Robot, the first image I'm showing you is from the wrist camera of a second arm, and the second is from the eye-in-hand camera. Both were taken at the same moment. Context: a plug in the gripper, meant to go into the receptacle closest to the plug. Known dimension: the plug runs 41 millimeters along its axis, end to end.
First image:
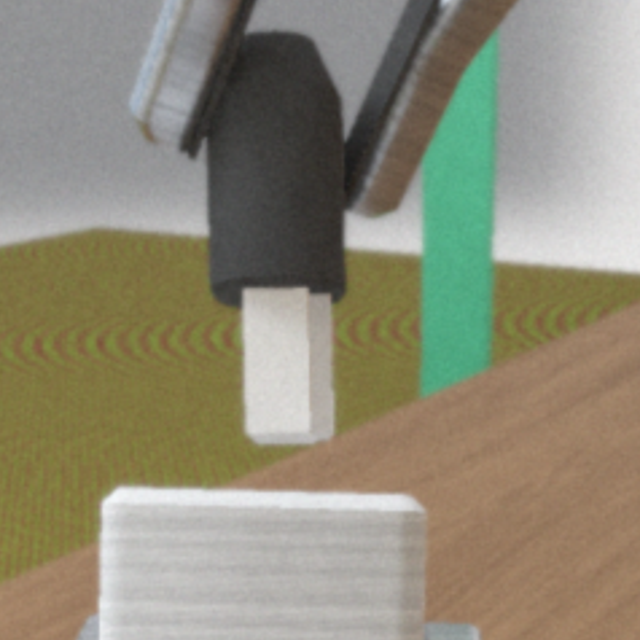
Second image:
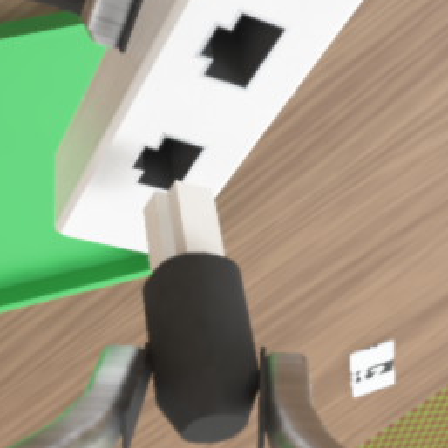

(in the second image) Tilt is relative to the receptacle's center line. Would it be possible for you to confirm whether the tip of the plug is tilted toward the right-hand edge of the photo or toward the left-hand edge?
It is tilted toward the left-hand edge.
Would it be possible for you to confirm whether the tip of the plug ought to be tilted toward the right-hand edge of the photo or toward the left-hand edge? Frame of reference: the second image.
It ought to be tilted toward the right-hand edge.
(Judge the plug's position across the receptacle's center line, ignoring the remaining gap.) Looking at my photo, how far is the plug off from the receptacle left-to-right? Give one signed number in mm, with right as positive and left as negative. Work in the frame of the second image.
+0.8 mm
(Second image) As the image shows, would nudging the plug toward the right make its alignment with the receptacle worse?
Yes
